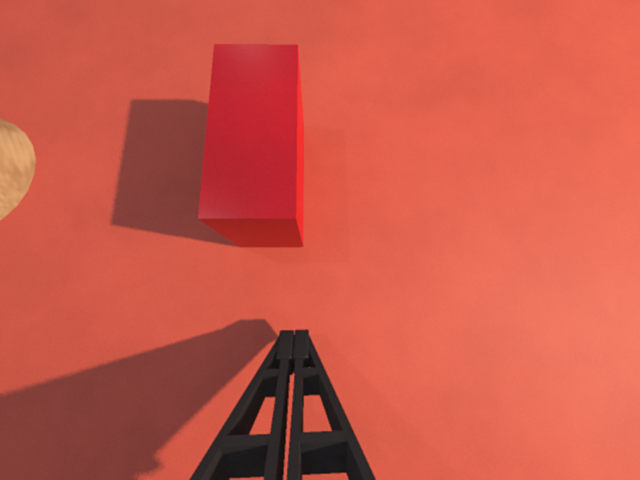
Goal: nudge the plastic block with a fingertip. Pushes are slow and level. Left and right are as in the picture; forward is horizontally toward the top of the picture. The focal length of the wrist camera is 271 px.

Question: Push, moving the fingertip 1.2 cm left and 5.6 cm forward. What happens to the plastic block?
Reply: It slides along with almost no turn.

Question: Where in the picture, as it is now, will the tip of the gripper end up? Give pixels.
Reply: (271, 215)

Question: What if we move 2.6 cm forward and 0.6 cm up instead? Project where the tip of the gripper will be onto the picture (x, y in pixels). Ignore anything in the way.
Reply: (294, 276)

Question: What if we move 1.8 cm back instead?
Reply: (294, 382)
